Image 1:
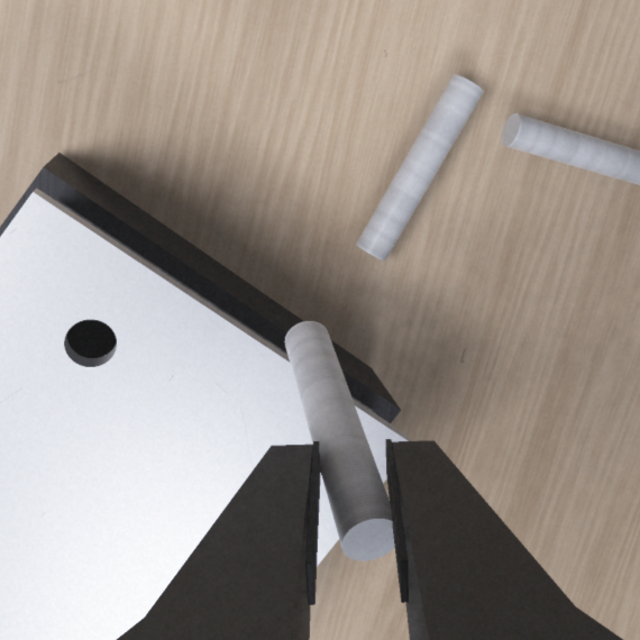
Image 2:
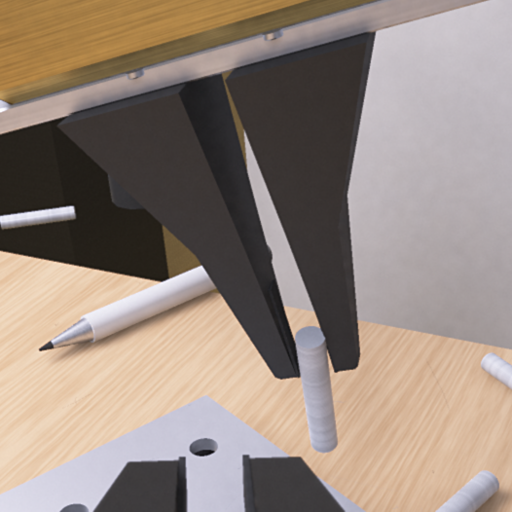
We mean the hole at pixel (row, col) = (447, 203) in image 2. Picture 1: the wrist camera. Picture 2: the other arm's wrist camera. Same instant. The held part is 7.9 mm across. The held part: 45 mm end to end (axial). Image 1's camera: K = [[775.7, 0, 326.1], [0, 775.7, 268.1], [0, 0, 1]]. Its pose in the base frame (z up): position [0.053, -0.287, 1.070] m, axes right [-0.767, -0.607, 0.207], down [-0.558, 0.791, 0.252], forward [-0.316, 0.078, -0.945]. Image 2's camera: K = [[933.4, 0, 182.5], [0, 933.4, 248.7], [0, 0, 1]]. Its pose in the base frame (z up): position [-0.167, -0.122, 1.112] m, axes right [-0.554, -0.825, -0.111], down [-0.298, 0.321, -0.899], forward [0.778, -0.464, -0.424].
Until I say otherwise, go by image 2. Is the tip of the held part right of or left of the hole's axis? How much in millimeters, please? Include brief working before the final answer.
Tip at [324, 441], hole at [203, 447]
Gap along the axis ≈ 6.5 mm
Pushed straight in, it lands at [325, 459]
Its miss has a component of 120.0 px right
Scale that way ≈ 3.33 px/mm
Offset = 120.0 / 3.33 = 36.0 mm
Final answer: right, 36.0 mm

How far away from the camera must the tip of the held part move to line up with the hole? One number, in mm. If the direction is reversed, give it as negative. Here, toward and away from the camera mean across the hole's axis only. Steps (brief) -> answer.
Image 2: tip at [324, 441], hole at [203, 447]
Image 1: tip at [306, 339], hole at [90, 343]
Let g be the gap along the axis, d the offset away from image 2's camera, and s the offset to the right in image 2
s ≈ 36.0 mm
In image 2 it looks -2.8 mm out along the axis: 0.8 g + 0.6 d - 0.05 s = -2.8
In image 1 it looks -7.9 mm out along the axis: 0.35 g - 0.79 d - 0.51 s = -7.9
Solving: g = 6.5 mm, d = -10.4 mm
Final answer: +10.4

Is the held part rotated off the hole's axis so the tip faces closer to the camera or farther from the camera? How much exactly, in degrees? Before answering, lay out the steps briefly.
If it were straight, the held part would be seen about 53° from end-on
It's seen about 37° from end-on
Its tail end leans 53 - 37 = 16° closer to the camera, so its tip points farther from the camera
Final answer: farther, 16°

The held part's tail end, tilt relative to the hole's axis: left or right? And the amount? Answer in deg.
left, 4°

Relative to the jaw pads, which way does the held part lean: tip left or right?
left

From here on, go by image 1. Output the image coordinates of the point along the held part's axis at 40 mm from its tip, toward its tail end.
[362, 512]

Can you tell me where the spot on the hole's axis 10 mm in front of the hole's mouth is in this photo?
[85, 364]

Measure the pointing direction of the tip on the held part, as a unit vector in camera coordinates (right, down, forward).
[-0.21, -0.51, 0.84]

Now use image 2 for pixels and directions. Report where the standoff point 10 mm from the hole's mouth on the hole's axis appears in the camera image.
[200, 420]

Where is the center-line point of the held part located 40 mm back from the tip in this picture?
[311, 349]

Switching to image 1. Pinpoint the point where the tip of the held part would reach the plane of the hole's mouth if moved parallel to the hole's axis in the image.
[300, 327]

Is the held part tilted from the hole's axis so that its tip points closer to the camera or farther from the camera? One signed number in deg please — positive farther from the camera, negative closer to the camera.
-16

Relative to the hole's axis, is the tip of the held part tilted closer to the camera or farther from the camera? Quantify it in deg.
closer, 16°

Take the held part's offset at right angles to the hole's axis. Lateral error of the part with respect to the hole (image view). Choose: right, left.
Right

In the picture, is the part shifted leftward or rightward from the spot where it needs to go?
It's shifted rightward.
